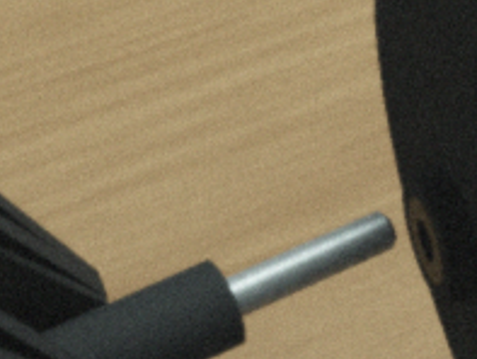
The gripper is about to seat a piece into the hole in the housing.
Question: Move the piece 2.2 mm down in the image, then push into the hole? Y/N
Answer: No. Tilt the piece's rear end 8 degrees up in the image and 6 degrees away from the camera, pivoting on its tip. Then make that move, and guide it straight in.

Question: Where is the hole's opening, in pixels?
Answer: (425, 240)

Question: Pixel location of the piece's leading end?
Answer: (389, 227)

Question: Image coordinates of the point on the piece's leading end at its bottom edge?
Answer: (395, 240)

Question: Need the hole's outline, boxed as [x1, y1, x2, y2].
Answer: [417, 218, 434, 263]

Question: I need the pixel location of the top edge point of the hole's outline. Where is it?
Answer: (419, 218)

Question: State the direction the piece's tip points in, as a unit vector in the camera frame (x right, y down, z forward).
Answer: [0.88, -0.36, 0.30]

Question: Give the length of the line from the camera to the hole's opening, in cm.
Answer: 22.1 cm

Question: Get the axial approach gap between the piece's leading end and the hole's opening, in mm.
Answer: 3.0 mm

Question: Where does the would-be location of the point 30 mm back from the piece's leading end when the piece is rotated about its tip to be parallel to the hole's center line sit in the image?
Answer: (91, 313)

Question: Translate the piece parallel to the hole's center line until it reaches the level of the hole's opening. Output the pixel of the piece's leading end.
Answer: (418, 219)
